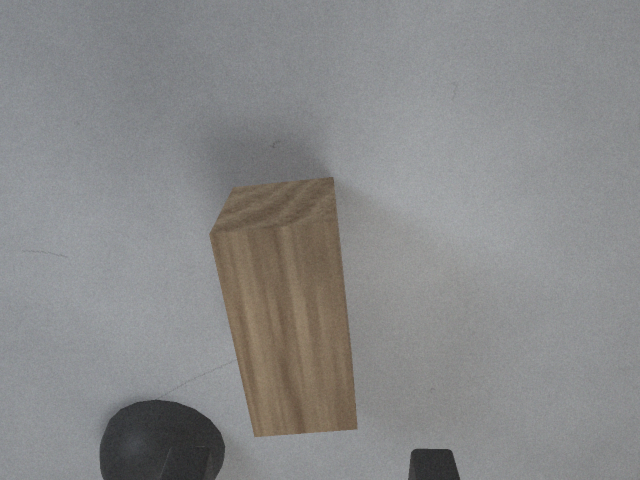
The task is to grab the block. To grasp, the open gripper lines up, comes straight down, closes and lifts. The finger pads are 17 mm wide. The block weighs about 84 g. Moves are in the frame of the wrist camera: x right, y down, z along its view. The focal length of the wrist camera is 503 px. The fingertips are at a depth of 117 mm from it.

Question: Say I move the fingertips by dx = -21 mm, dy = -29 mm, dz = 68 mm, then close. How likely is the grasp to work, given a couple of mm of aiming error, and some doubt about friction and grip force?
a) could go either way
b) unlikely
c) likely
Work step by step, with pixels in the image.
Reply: Open fingertips: [197, 309] and [319, 310]
Their height above the table: 26 mm
Way in: a finger hits the block at [320, 360].
Answer: b

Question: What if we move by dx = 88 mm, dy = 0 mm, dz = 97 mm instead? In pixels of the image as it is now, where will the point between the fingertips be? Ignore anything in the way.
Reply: [521, 369]

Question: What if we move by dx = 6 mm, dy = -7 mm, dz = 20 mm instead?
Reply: [333, 416]

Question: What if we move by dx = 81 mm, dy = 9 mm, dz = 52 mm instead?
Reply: [555, 431]
